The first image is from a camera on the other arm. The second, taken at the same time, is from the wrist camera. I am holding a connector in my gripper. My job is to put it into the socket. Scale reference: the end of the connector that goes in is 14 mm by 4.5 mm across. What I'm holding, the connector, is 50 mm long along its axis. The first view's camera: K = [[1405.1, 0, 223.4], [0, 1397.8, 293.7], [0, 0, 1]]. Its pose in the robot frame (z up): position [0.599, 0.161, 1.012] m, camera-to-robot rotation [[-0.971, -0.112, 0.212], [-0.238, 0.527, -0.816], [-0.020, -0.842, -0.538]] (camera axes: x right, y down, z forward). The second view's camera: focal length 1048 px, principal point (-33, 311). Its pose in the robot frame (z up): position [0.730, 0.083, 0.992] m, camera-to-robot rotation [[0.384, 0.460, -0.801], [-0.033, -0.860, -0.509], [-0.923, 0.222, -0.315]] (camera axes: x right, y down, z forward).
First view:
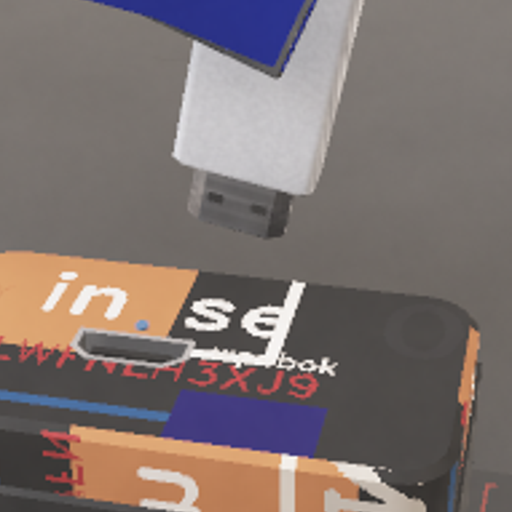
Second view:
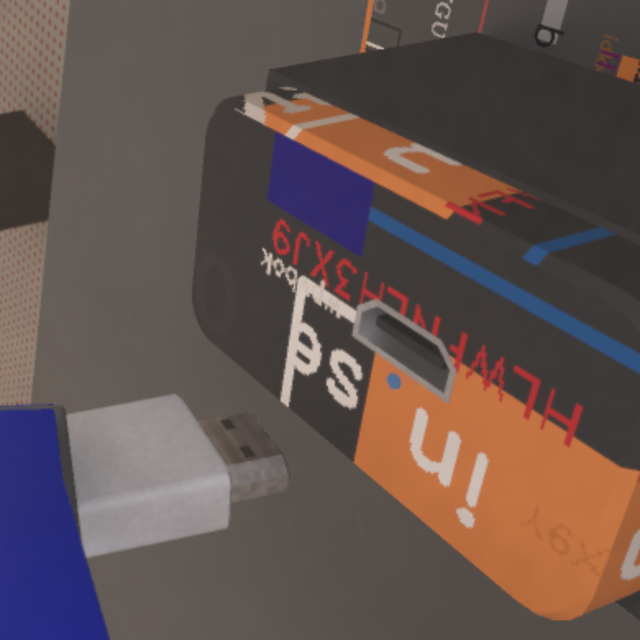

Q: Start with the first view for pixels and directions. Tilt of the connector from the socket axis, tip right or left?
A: left

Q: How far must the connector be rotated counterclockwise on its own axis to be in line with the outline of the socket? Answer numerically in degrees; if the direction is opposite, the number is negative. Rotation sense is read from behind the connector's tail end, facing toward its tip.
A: 0

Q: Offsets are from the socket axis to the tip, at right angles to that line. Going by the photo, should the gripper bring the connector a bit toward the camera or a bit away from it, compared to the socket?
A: A bit toward the camera, 16 mm.

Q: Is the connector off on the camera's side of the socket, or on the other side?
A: the other side
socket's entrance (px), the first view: (130, 348)
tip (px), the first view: (235, 223)
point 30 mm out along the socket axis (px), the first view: (116, 149)
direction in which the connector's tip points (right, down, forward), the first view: [-0.18, 0.83, 0.53]
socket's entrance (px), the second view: (403, 343)
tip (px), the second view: (266, 444)
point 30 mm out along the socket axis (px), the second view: (191, 405)
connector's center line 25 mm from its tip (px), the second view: (88, 480)
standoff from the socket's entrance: 10 mm
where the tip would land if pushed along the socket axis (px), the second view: (326, 426)
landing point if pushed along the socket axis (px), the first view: (236, 282)

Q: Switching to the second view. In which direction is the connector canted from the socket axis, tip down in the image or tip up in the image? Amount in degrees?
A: down, 5°
